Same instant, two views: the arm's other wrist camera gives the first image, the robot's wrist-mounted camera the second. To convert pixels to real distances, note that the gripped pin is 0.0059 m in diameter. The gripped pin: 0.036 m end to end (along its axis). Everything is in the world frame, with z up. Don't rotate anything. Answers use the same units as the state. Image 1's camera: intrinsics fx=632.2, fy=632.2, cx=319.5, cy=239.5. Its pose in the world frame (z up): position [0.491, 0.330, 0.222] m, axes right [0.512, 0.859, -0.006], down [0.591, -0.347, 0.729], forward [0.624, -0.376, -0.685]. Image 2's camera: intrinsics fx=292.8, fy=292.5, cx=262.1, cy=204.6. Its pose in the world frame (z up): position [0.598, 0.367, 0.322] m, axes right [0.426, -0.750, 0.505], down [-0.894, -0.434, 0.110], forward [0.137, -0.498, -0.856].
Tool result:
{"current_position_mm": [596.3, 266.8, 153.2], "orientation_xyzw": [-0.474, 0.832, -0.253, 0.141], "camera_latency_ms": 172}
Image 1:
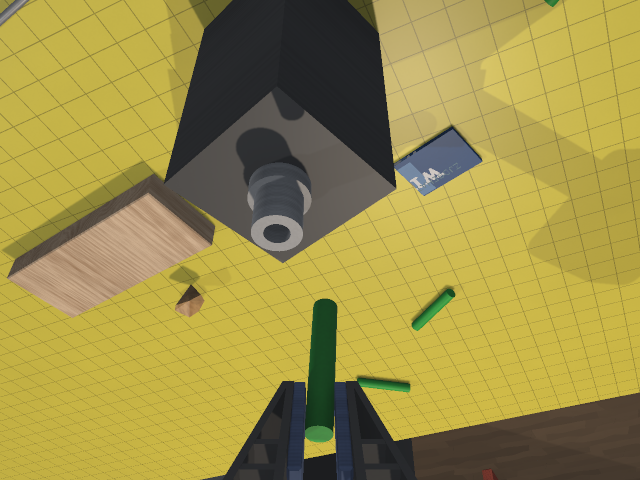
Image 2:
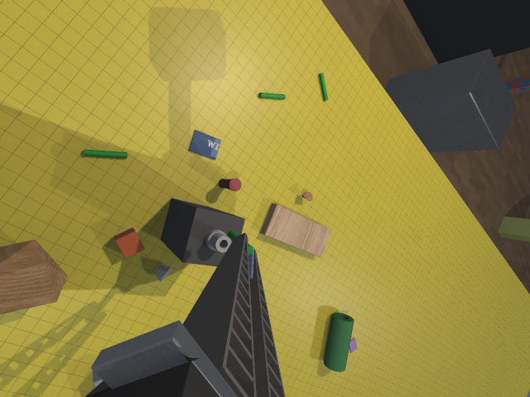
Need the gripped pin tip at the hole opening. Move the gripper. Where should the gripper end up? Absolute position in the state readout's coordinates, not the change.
[586.3, 257.9, 132.2]
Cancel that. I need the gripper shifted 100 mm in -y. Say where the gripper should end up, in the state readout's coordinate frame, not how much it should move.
[596.3, 166.8, 153.2]
